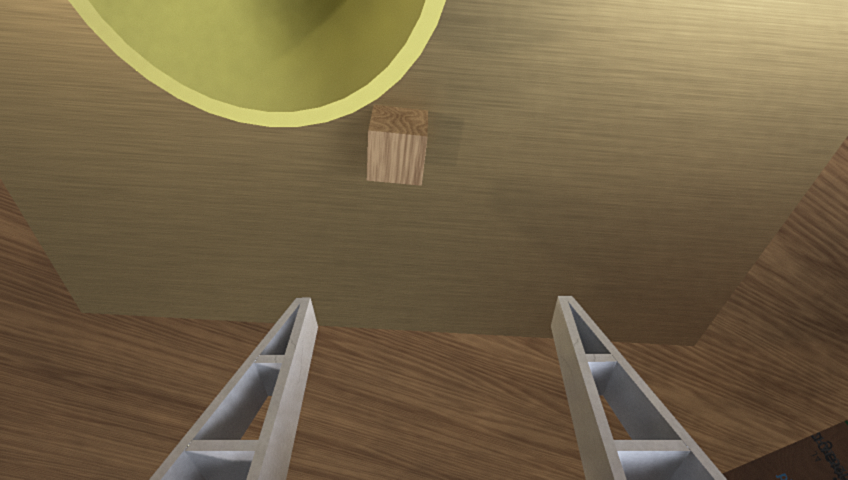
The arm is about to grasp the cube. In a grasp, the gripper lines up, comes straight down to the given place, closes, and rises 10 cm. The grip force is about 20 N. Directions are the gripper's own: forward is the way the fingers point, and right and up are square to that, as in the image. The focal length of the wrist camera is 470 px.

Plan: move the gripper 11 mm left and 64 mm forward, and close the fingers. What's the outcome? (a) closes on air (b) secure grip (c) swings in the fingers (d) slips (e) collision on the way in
a

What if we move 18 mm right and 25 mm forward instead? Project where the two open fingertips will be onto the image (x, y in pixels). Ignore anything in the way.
(385, 251) and (595, 250)

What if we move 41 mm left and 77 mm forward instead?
(247, 166) and (411, 164)
